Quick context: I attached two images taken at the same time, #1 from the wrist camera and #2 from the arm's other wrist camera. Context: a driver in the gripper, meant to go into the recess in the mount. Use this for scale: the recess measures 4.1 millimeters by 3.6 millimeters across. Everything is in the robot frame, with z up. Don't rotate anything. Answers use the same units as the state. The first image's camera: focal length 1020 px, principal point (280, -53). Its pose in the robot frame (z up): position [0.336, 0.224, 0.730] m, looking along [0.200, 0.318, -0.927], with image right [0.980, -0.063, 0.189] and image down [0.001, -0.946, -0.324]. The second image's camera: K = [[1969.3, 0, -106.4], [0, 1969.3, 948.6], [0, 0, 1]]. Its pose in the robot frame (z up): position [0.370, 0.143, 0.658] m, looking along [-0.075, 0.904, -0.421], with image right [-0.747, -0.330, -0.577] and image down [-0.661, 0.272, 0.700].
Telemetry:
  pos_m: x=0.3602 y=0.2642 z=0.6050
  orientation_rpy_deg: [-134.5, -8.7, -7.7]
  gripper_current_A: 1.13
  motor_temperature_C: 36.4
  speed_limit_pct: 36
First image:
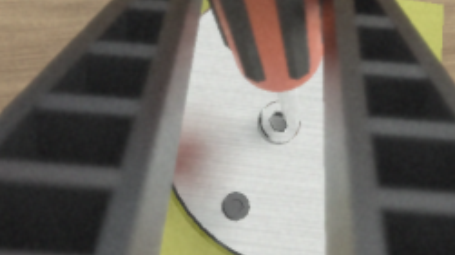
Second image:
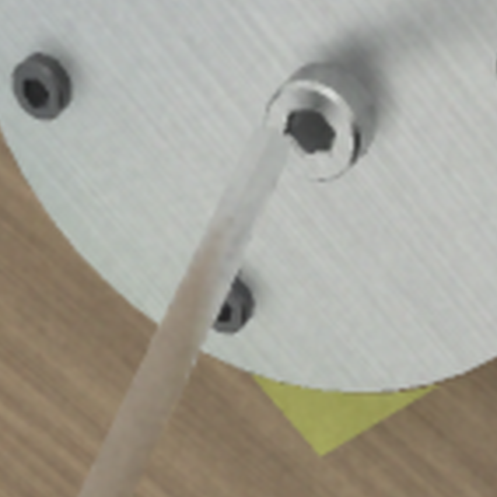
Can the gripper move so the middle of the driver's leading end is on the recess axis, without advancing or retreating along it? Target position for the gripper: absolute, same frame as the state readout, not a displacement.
x=0.3584 y=0.2642 z=0.6050

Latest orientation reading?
[-134.5, -8.7, -7.7]
